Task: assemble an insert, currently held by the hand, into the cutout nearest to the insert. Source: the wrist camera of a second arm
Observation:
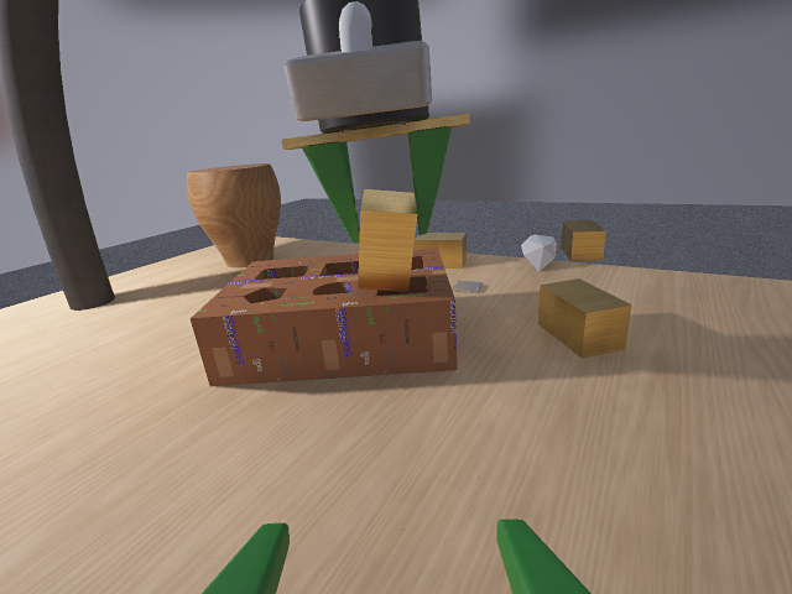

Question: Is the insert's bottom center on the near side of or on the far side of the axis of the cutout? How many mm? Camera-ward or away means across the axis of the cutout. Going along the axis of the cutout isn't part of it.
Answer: Can't tell exactly from this view: somewhere between 1.0 mm to the near side and 11.0 mm to the far side. A closer look or another angle would help.
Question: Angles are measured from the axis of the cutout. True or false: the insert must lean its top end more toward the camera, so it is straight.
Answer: False
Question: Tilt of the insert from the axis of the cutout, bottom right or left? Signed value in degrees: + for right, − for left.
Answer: -9
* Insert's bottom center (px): x=383, y=276
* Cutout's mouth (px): x=403, y=284
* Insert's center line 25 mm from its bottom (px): x=386, y=246
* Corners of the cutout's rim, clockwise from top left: x=380, y=278, x=425, y=274, x=429, y=291, x=378, y=295
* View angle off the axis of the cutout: 70°
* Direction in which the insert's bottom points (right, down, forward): [-0.08, 0.81, 0.58]
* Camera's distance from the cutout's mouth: 30.1 cm
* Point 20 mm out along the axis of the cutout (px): x=401, y=258
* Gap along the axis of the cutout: 6.9 mm
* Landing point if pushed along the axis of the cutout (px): x=384, y=285
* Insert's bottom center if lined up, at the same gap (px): x=402, y=275
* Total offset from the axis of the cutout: 13.7 mm
